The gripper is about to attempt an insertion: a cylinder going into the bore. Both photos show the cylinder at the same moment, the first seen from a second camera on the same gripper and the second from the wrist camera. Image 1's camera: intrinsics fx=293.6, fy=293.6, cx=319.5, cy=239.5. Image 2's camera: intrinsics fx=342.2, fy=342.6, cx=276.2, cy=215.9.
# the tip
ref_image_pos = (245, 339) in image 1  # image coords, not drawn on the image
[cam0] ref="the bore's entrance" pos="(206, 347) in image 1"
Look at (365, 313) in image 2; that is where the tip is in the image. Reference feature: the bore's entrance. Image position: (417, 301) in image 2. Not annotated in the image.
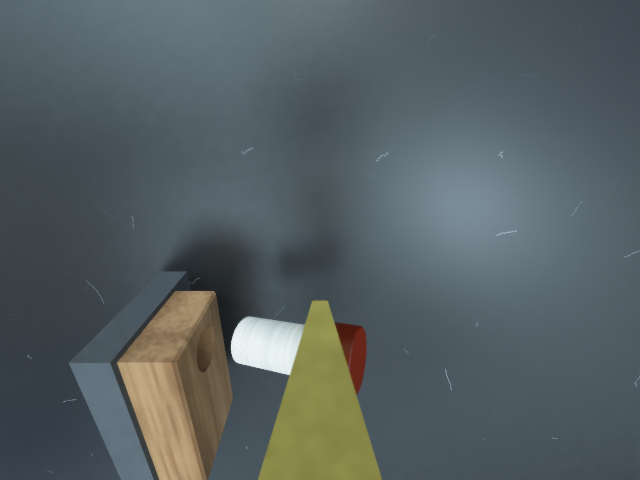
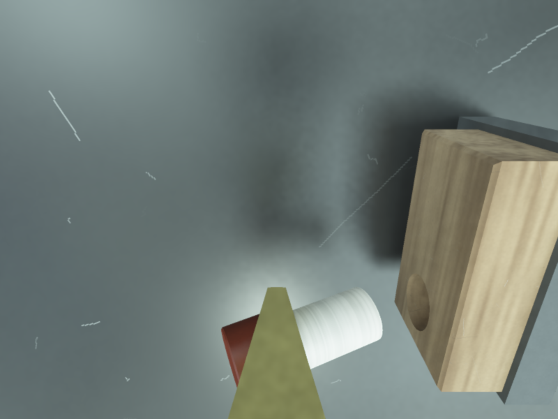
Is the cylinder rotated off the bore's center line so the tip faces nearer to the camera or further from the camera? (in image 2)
further

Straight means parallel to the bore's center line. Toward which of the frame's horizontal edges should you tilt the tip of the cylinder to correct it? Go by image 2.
Toward the bottom edge

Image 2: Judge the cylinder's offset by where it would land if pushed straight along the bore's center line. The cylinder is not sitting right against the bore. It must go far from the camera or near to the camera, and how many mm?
Near to the camera, by 2.7 mm.

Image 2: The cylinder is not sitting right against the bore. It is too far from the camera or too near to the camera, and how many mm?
Too far from the camera, by 2.7 mm.

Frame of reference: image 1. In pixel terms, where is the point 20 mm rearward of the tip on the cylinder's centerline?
(287, 347)

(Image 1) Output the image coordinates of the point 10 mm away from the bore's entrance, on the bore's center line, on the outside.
(229, 347)

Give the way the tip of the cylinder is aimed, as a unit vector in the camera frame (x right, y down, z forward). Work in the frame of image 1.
[-0.92, -0.03, 0.38]

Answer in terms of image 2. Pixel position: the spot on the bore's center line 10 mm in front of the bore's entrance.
(388, 301)

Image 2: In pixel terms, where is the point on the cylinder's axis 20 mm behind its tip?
(314, 333)

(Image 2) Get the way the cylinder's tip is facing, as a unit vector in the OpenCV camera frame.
[0.92, -0.26, 0.28]

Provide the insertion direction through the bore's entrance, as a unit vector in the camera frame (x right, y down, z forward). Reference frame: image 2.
[1.00, 0.00, 0.00]

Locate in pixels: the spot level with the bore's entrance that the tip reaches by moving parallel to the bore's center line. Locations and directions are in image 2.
(415, 313)

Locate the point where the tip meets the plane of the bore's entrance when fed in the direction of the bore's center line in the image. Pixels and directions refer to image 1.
(204, 339)

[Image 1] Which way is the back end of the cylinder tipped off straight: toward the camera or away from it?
The back end is tipped toward the camera.

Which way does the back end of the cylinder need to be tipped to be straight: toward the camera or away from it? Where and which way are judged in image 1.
The back end needs to be tipped away from the camera.
